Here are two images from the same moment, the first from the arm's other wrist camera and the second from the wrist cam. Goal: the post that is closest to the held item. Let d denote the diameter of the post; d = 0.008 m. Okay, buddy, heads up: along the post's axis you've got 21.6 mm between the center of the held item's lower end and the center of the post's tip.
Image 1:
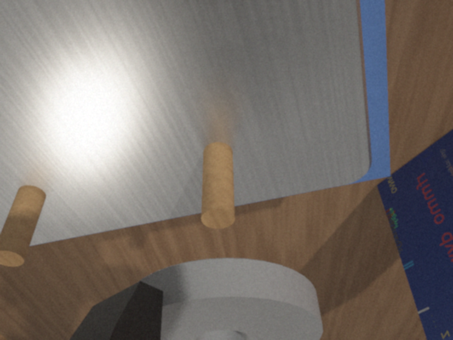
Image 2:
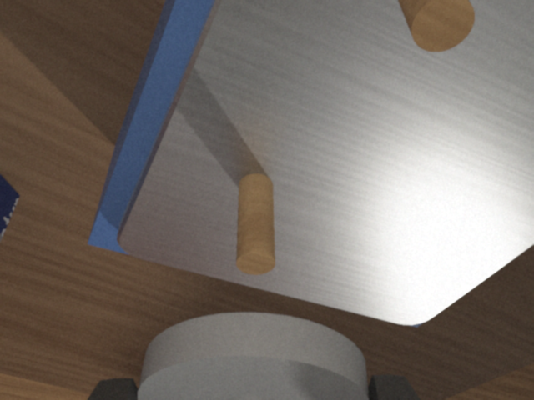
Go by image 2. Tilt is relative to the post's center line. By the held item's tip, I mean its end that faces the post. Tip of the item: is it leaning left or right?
Right.
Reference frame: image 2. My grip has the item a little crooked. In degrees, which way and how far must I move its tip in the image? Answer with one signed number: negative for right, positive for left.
2.7°
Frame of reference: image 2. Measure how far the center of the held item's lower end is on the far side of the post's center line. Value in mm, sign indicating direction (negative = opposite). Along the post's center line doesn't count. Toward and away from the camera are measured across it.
0.8
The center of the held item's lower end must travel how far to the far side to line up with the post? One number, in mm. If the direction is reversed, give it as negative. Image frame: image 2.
-0.8
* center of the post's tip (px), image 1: [218, 219]
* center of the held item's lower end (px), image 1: [221, 304]
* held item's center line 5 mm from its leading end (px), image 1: [222, 329]
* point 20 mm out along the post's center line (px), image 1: [218, 298]
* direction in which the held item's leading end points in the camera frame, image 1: [-0.05, -0.76, 0.65]
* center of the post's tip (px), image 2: [255, 263]
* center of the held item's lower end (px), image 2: [255, 367]
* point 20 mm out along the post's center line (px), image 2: [255, 356]
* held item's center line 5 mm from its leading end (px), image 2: [253, 395]
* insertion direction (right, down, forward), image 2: [-0.01, -0.74, 0.68]
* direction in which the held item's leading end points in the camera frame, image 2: [0.03, -0.74, 0.67]
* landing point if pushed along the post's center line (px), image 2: [255, 265]
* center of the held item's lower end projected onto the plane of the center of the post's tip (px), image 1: [220, 217]
